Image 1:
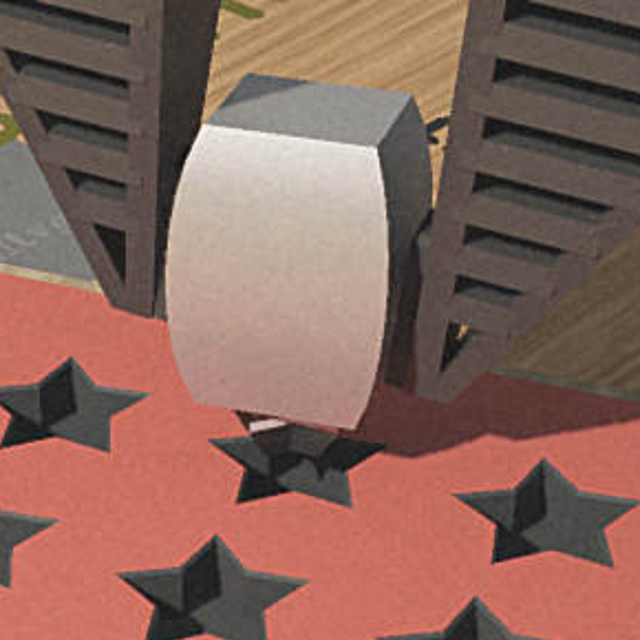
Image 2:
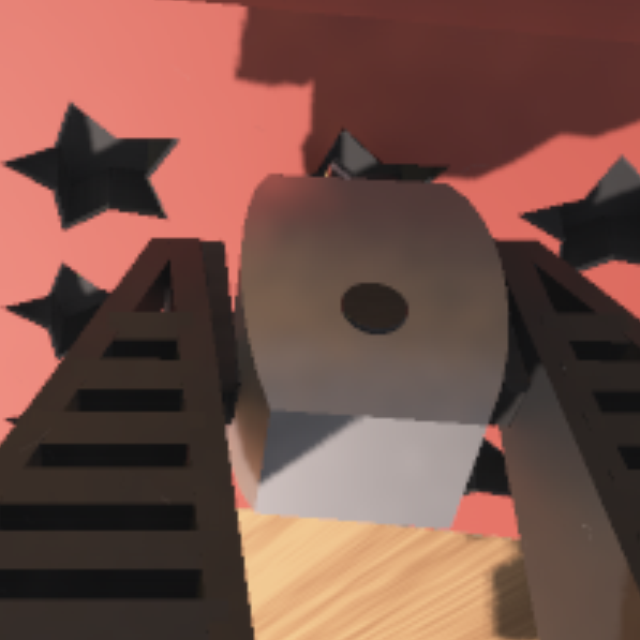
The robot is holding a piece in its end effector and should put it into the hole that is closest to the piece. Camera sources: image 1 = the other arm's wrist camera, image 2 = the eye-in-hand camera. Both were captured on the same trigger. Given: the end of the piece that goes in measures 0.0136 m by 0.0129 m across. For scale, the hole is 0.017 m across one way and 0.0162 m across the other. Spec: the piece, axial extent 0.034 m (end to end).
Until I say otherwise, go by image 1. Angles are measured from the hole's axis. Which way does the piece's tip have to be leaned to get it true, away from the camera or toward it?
Away
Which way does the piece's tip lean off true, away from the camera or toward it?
Toward
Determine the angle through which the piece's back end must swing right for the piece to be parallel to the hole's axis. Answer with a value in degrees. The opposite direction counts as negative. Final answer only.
-1
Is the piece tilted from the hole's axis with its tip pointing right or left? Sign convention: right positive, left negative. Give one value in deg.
-1
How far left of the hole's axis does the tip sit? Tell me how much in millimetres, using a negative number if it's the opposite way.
1
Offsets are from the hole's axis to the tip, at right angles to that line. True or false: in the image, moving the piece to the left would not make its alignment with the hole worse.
False
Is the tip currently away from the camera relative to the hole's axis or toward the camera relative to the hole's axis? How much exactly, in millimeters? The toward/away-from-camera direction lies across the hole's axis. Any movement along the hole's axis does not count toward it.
away, 2 mm
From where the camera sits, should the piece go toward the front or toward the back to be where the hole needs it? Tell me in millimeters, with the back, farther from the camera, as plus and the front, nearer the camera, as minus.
-2 mm
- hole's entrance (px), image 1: [296, 459]
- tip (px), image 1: [289, 438]
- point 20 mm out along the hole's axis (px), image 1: [303, 281]
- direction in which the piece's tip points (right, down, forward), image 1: [0.01, 0.78, 0.62]
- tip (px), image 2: [344, 193]
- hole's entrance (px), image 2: [354, 198]
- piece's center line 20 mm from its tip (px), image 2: [355, 344]
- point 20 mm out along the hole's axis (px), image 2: [364, 362]
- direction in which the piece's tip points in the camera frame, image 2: [0.11, -0.70, 0.70]
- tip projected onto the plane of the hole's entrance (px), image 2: [343, 184]
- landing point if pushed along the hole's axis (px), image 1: [289, 447]
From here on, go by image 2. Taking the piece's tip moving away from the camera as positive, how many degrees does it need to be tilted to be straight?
-5°
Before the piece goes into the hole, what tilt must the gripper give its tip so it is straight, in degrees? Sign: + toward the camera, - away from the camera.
+5°
